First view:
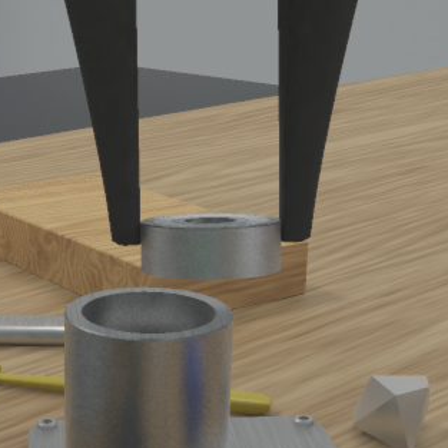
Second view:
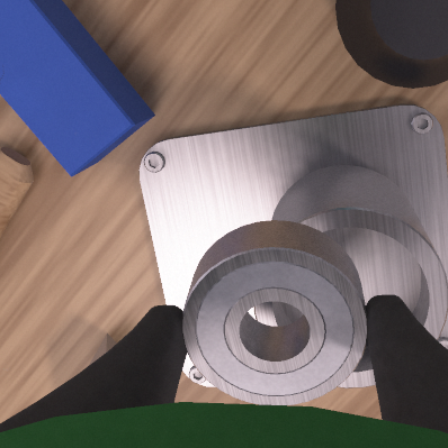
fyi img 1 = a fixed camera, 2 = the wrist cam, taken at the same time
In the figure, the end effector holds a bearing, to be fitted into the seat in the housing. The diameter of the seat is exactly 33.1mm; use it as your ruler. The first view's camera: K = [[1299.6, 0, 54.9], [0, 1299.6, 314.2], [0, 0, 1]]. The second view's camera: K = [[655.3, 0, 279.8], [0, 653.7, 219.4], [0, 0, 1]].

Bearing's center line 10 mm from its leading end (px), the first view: (210, 226)
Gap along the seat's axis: 13 mm

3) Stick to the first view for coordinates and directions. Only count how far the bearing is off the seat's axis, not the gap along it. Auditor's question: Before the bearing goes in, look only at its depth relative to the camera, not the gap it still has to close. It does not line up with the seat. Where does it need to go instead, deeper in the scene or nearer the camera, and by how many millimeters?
Deeper in the scene, 6 mm

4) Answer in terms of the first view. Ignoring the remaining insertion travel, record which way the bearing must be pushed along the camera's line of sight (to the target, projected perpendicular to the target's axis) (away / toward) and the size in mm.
Away, 6 mm
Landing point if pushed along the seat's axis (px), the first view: (208, 321)
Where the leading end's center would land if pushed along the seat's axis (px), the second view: (280, 274)

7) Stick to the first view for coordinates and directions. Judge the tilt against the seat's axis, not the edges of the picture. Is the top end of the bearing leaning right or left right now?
Left

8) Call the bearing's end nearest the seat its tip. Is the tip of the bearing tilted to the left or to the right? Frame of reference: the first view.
The tip is tilted to the right.
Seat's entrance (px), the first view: (148, 311)
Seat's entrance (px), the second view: (350, 302)
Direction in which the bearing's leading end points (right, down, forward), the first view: [0.03, 0.98, 0.18]
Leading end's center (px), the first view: (210, 269)
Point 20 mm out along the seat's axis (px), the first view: (150, 232)
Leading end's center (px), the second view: (276, 298)

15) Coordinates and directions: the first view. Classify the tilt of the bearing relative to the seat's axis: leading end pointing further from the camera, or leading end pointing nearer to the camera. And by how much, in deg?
8° nearer
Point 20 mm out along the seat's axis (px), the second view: (354, 344)

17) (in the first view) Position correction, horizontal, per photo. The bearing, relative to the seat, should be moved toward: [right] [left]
Left
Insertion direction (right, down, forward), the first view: [0.00, 0.95, 0.31]

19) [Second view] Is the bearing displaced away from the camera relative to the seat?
No

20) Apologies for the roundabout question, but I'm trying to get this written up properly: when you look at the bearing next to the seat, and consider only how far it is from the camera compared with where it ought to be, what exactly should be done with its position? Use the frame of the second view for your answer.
Move it farther from the camera

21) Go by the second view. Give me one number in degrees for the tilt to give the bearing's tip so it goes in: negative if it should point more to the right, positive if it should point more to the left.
-2°
